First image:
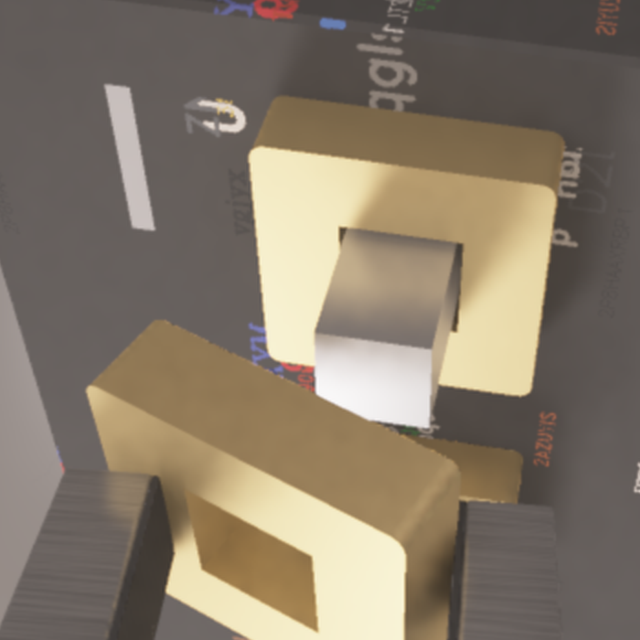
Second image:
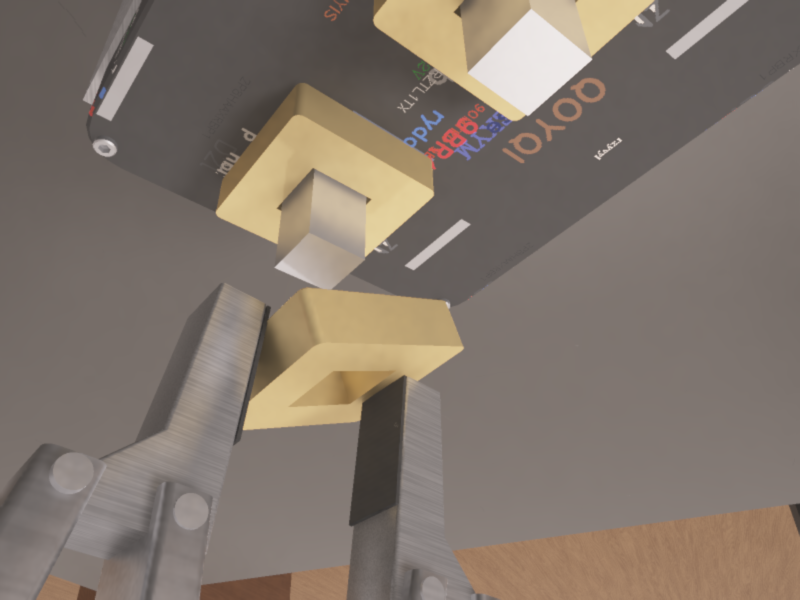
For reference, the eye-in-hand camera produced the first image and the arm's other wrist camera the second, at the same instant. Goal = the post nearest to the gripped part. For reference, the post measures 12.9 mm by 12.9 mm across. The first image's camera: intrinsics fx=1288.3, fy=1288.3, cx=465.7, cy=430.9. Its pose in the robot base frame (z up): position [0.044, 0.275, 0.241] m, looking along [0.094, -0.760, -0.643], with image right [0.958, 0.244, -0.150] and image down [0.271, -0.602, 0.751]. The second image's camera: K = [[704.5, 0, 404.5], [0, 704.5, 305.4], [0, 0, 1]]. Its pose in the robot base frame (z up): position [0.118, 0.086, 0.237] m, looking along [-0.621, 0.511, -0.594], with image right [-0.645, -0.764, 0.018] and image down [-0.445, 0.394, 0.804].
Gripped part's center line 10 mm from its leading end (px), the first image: (253, 563)
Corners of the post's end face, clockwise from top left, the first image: (313, 332), (432, 349), (428, 428), (317, 411)
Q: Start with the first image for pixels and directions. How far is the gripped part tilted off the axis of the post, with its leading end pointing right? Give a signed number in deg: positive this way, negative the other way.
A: 20
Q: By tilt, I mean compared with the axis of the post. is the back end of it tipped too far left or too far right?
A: left
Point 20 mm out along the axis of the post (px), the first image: (333, 525)
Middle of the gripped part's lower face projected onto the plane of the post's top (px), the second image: (331, 271)
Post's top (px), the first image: (372, 381)
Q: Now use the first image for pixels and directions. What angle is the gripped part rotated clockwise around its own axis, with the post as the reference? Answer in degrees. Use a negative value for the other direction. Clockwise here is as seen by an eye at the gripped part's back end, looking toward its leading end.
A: 1
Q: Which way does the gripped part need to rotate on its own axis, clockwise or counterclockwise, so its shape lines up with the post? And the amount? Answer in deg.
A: Counterclockwise, 1°
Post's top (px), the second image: (319, 263)
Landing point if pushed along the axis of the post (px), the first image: (344, 374)
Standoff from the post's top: 1.7 cm
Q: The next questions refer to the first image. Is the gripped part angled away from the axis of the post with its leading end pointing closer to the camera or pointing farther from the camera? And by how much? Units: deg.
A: Closer, 6°
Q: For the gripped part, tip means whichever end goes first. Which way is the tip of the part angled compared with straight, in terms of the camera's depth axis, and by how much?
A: Toward the camera, 6°
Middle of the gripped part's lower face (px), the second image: (327, 340)
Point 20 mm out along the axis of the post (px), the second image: (313, 348)
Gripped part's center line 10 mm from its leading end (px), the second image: (342, 388)
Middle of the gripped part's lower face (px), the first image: (310, 492)
